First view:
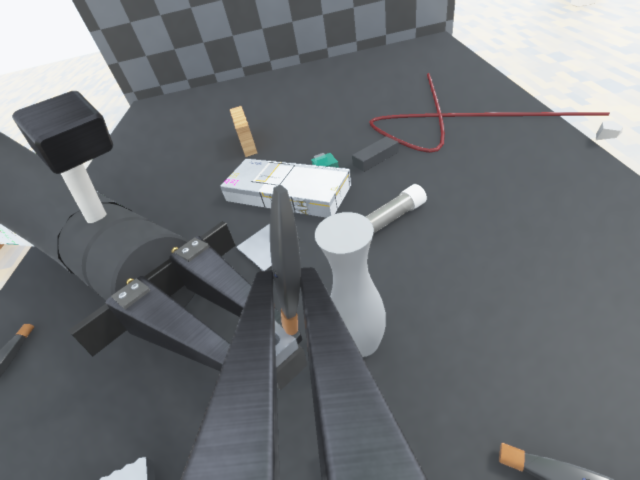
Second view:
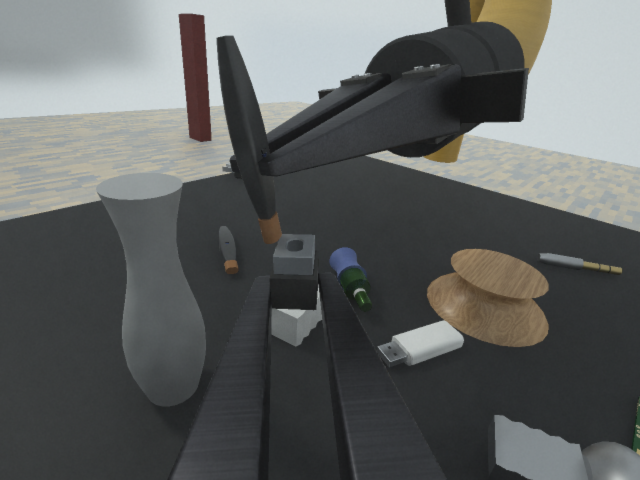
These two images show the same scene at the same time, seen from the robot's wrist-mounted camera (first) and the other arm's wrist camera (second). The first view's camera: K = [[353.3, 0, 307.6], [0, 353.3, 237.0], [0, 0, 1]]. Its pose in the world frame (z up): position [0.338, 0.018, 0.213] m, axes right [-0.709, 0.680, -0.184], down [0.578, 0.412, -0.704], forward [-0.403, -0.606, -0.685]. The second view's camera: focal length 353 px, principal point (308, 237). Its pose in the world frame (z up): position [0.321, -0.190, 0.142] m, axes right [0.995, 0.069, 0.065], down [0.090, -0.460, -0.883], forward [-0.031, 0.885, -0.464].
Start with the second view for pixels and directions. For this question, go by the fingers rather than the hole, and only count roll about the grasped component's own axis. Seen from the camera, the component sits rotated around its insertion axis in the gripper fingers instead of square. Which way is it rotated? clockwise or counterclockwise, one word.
counterclockwise
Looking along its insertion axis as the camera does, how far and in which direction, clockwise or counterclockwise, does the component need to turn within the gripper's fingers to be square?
It needs to turn 22° clockwise in the fingers.
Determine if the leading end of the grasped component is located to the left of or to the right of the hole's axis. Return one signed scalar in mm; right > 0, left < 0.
-8.4
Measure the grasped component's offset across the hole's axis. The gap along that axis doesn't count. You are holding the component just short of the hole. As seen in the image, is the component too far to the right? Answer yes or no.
No
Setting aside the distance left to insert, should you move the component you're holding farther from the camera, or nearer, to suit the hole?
Nearer
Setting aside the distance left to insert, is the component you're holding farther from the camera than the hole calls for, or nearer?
Farther
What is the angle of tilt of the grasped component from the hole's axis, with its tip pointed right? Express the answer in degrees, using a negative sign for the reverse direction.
+9
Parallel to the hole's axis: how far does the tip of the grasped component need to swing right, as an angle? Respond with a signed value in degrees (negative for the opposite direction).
-9
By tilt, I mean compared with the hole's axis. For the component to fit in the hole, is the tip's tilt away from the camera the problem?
No
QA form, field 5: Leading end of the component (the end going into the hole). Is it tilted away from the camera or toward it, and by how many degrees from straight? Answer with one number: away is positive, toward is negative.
-2°
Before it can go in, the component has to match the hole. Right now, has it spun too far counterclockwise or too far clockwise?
clockwise
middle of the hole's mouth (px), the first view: (270, 337)
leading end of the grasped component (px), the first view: (290, 327)
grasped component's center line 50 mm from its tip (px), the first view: (283, 237)
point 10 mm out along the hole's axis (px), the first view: (265, 324)
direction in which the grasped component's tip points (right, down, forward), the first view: [0.02, 0.82, 0.57]
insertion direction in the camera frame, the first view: [0.14, 0.75, 0.65]
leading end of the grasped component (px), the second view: (273, 238)
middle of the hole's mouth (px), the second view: (295, 244)
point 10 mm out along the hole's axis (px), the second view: (294, 221)
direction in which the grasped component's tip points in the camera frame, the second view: [0.17, 0.88, 0.45]
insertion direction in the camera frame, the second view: [0.01, 0.88, 0.47]
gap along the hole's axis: 0.6 mm
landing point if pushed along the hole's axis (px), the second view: (273, 239)
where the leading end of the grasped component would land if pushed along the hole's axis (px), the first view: (290, 328)
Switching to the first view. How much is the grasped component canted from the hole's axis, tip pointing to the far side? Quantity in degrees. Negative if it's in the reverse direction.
-3
